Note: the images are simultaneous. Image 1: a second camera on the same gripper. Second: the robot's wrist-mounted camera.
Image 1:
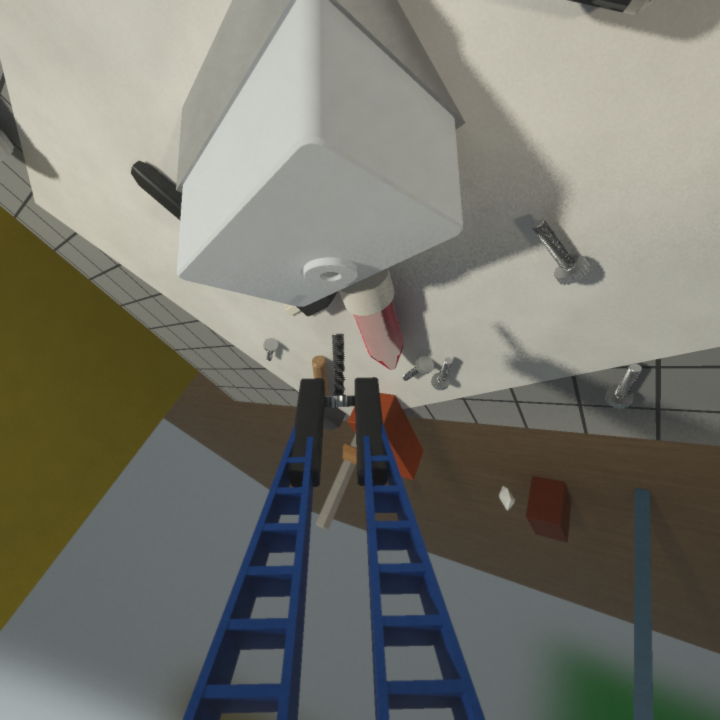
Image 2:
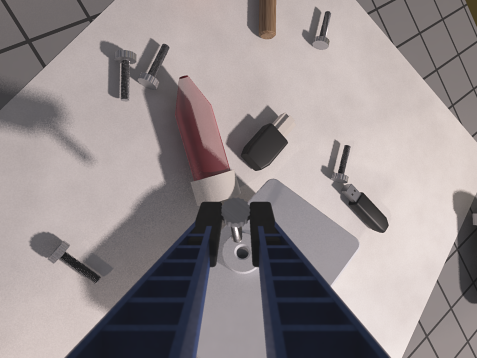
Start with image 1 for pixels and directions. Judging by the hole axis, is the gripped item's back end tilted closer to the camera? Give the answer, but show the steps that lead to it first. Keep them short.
If it were straight, the gripped item would be seen about 75° from end-on
It's seen about 81° from end-on
Its back end leans 81 - 75 = 6° farther from the camera, so its tip points closer to the camera
So: no

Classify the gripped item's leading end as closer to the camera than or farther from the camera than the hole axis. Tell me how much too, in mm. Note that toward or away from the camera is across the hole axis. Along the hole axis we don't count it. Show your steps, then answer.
Image 1: tip at (338, 334), hole at (330, 276)
Image 2: tip at (237, 238), hole at (242, 252)
Let g be the gap along the axis, d the offset away from image 1's camera, and s the offset to the right in image 1
s ≈ 2.6 mm
In image 1 it looks 21.5 mm out along the axis: 0.92 g + 0.4 d = 21.5
In image 2 it looks 6.2 mm out along the axis: 0.28 g + 0.96 d + 0.03 s = 6.2
Solving: g = 23.6 mm, d = -0.5 mm
So: closer, 0.5 mm

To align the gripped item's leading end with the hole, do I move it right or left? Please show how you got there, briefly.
Tip at (338, 334), hole at (330, 276)
Gap along the axis ≈ 23.6 mm
Pushed straight in, it lands at (337, 276)
Its miss has a component of 6.6 px right
Scale that way ≈ 2.55 px/mm
Offset = 6.6 / 2.55 = 2.6 mm
So: left
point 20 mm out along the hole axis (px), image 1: (331, 325)
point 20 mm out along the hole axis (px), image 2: (242, 240)
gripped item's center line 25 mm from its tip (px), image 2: (235, 212)
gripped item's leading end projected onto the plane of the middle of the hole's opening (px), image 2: (237, 252)
